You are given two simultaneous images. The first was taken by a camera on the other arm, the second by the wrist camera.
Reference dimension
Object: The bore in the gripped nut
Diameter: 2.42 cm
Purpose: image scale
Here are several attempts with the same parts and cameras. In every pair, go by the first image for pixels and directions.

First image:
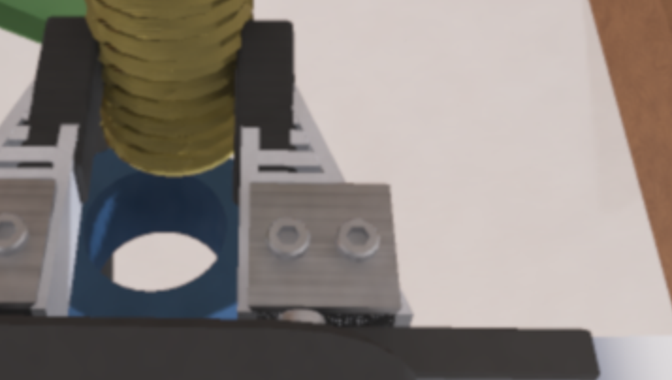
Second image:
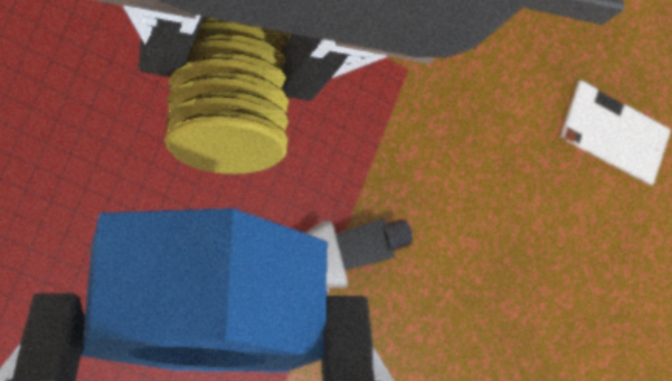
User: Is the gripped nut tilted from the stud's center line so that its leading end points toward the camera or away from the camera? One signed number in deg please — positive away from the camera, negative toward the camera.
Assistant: -2.3
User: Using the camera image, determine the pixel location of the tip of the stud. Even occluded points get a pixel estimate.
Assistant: (177, 121)
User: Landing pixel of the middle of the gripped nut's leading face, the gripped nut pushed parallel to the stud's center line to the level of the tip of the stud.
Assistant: (148, 147)
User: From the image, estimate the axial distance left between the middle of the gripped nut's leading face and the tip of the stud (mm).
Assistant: 20.7 mm

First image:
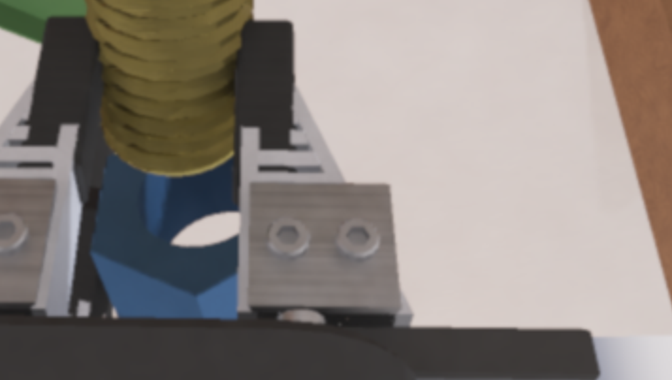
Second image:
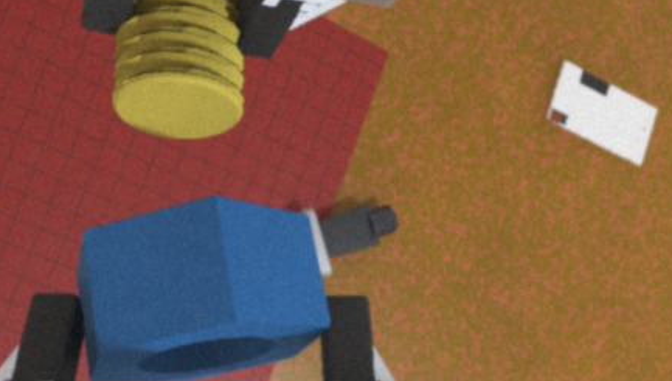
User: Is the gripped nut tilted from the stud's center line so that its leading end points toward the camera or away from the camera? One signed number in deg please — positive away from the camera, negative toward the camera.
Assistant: +4.5
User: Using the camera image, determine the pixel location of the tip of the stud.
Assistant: (177, 121)
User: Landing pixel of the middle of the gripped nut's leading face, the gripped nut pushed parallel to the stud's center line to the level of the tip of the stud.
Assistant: (200, 102)
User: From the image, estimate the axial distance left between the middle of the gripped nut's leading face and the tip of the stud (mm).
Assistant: 23.3 mm

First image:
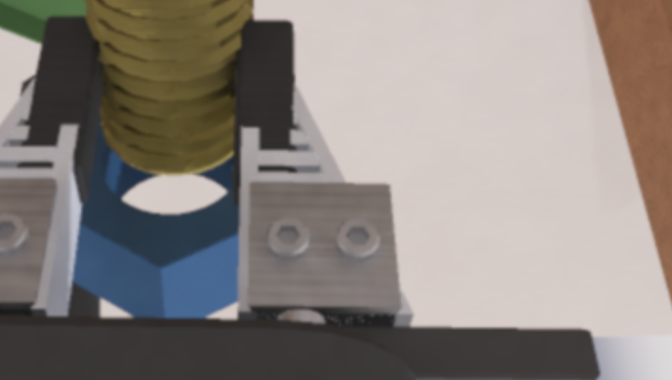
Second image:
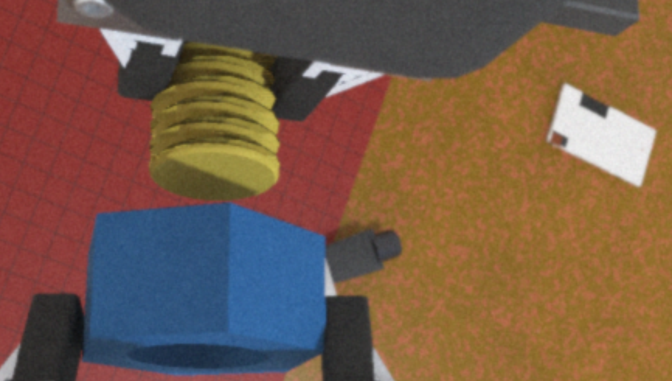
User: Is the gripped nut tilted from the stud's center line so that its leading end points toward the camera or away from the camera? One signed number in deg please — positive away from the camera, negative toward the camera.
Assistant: -0.6
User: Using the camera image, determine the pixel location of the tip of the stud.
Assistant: (177, 121)
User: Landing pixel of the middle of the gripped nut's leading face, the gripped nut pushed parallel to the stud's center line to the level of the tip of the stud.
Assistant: (169, 108)
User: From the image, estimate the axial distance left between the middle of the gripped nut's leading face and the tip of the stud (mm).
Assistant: 11.6 mm
